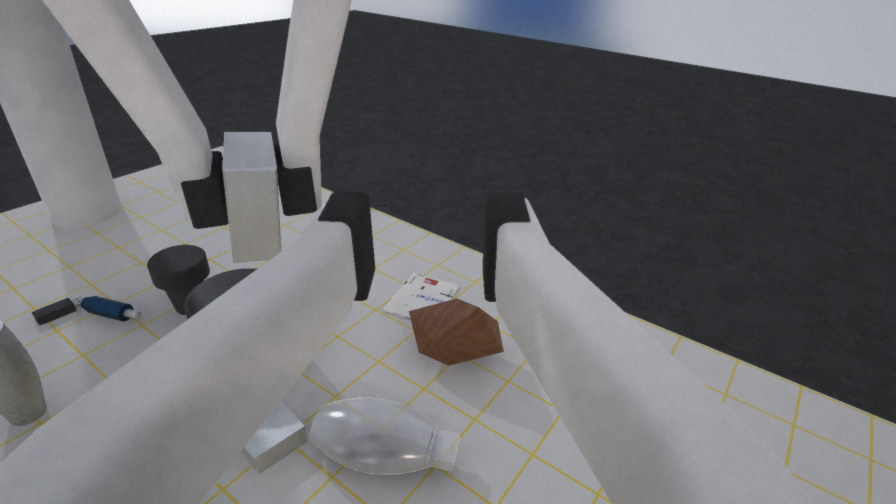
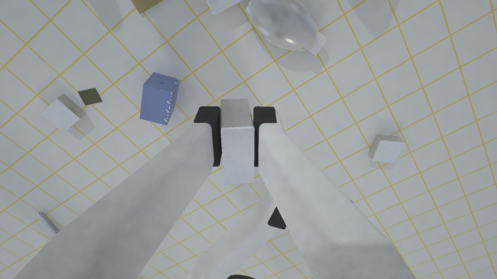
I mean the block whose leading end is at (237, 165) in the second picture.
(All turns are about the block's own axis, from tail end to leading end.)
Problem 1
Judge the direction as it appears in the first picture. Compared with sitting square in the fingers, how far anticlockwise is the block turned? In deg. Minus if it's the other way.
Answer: -6
